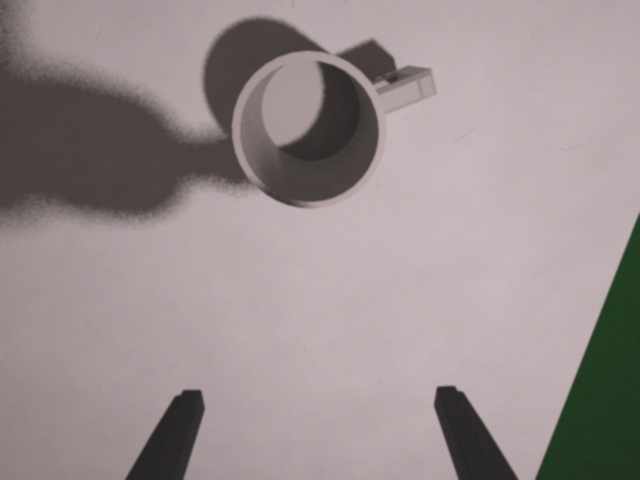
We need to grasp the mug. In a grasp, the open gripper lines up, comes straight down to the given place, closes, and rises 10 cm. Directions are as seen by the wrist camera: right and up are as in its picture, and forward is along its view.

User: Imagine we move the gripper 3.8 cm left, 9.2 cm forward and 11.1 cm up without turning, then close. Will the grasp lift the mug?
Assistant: Yes

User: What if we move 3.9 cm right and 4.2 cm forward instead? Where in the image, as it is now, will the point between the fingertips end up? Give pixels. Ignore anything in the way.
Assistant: [411, 355]

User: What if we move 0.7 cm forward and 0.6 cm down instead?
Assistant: [319, 406]

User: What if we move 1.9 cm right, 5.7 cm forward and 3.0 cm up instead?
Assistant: [360, 280]
